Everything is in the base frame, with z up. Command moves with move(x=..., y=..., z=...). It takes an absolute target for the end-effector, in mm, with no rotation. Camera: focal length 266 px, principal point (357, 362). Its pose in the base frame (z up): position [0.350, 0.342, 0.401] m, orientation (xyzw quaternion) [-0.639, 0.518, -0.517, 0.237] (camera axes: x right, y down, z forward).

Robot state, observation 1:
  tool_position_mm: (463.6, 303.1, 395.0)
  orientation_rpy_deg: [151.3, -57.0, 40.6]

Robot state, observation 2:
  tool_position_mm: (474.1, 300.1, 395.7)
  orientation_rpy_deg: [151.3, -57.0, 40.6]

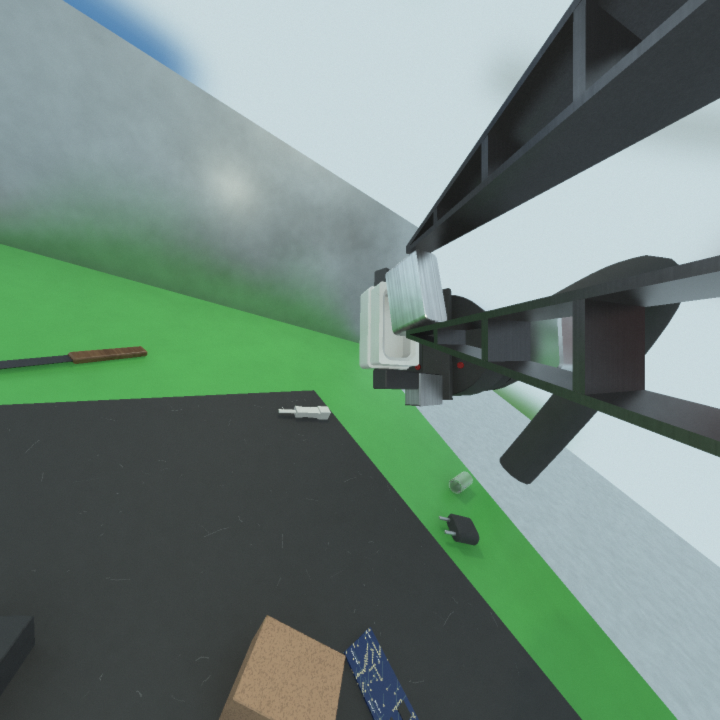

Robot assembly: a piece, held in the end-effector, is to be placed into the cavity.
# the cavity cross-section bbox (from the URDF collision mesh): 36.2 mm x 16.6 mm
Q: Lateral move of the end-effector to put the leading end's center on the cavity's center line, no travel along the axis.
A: move(x=472.0, y=291.9, z=391.1)
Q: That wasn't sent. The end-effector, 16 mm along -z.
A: move(x=474.1, y=300.1, z=379.7)
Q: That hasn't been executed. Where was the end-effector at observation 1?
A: (463.6, 303.1, 395.0)
